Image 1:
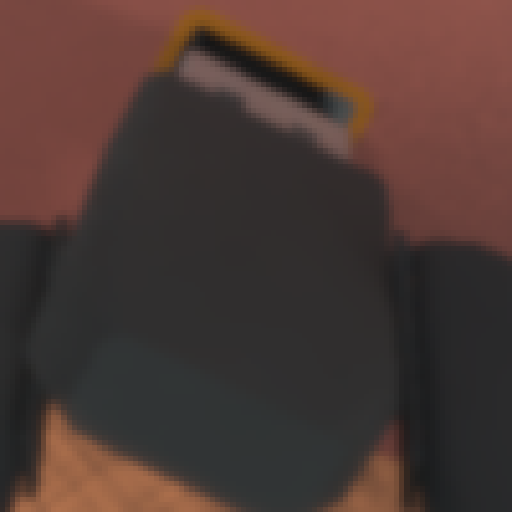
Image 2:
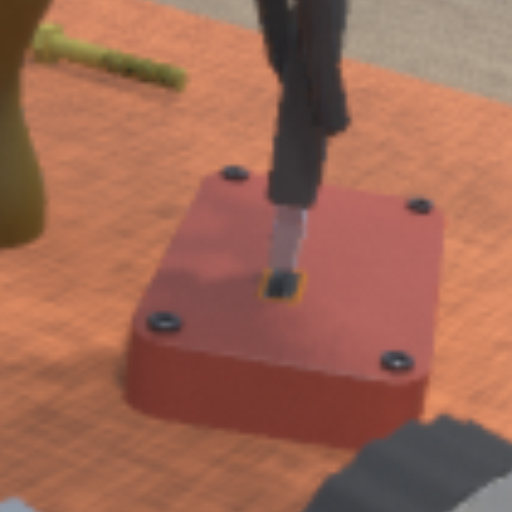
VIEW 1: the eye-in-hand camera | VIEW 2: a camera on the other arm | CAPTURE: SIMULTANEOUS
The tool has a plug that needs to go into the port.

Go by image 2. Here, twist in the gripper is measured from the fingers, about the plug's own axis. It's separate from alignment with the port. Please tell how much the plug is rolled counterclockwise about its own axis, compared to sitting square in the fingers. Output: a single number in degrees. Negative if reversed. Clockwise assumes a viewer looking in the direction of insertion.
-25
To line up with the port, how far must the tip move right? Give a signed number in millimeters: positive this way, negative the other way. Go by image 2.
0.3
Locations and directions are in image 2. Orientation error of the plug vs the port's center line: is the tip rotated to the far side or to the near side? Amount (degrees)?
0 degrees
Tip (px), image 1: (256, 117)
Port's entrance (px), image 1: (261, 93)
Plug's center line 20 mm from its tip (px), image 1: (239, 218)
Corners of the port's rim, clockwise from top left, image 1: (197, 20), (360, 103), (325, 165), (163, 82)
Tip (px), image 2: (285, 257)
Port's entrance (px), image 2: (282, 284)
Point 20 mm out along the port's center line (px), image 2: (298, 173)
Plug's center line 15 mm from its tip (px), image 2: (297, 173)
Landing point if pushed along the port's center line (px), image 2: (281, 284)
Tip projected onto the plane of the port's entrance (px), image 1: (259, 96)
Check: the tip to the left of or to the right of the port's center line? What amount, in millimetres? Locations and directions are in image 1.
0.1 mm left
